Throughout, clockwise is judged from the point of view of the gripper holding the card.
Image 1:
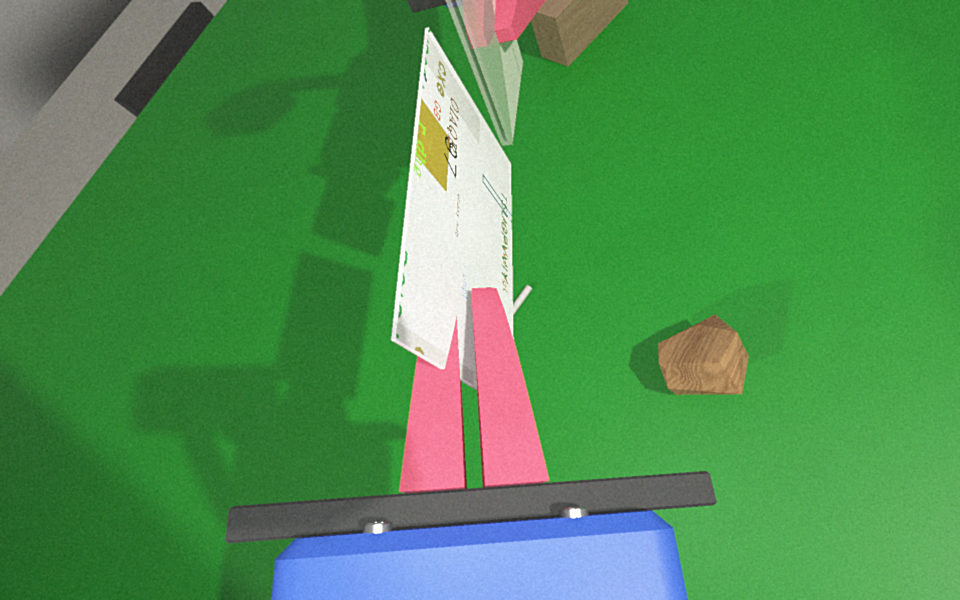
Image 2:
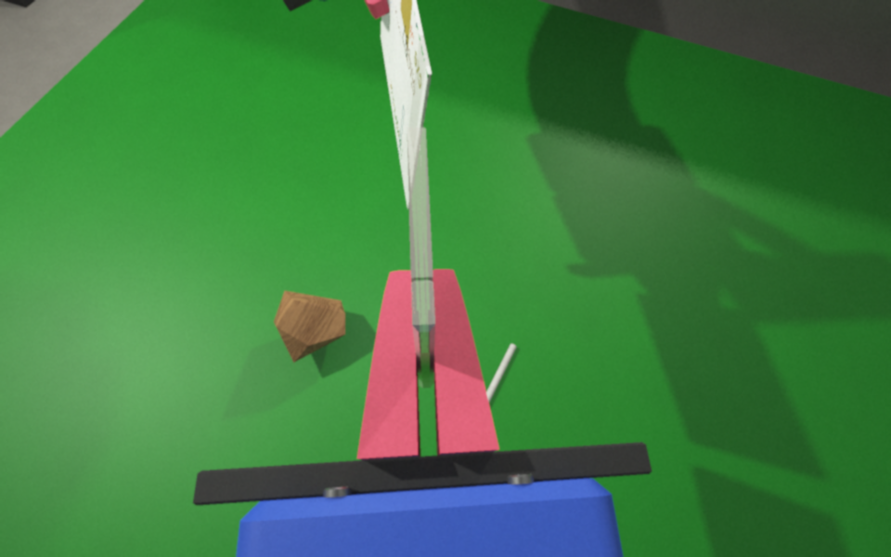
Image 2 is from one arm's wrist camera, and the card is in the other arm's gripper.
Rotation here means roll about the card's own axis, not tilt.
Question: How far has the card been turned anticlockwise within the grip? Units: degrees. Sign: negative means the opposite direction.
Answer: 26
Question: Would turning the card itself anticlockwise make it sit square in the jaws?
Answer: No
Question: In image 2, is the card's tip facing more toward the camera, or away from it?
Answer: Toward
